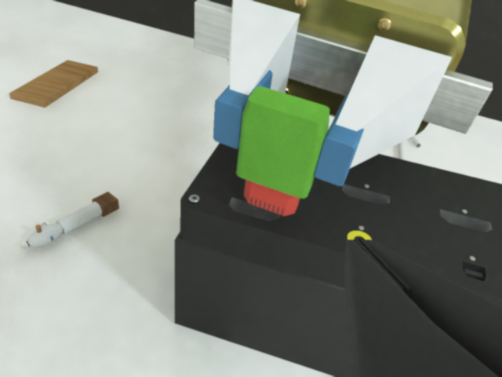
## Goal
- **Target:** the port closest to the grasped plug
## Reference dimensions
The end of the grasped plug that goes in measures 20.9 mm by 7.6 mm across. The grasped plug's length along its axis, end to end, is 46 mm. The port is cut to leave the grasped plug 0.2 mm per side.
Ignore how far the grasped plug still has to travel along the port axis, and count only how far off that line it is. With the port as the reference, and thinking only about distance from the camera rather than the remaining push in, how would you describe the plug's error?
Closer to the camera than the target
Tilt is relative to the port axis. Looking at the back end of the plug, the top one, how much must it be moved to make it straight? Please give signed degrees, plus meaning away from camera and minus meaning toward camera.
+8°
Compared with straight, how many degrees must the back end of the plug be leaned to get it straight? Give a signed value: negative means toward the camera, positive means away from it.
+8°
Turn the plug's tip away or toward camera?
toward
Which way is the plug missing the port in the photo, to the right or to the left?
It's missing it to the right.
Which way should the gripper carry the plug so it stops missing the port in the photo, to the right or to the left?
It should carry it to the left.
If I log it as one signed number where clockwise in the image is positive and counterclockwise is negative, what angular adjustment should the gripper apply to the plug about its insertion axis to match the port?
-4°
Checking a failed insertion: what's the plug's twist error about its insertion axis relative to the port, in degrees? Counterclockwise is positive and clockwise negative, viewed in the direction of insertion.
-4°
